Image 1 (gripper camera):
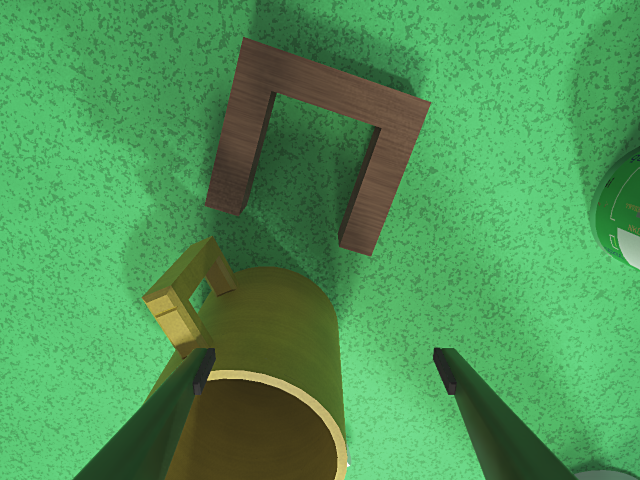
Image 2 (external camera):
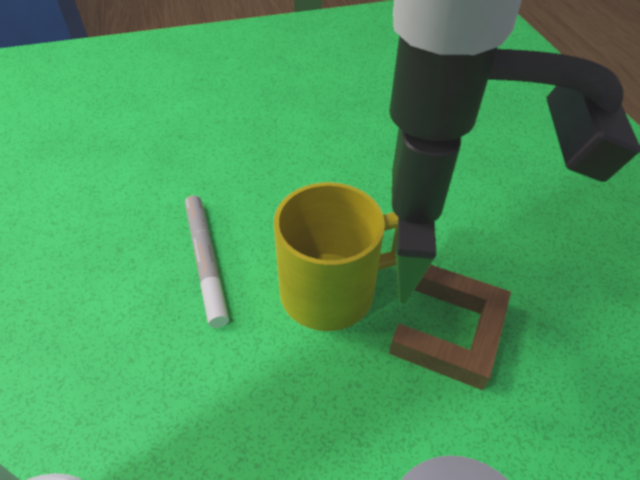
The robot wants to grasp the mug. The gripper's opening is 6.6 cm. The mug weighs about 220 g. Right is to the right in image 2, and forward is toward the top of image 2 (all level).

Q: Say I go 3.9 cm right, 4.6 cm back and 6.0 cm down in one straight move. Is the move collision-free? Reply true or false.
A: true
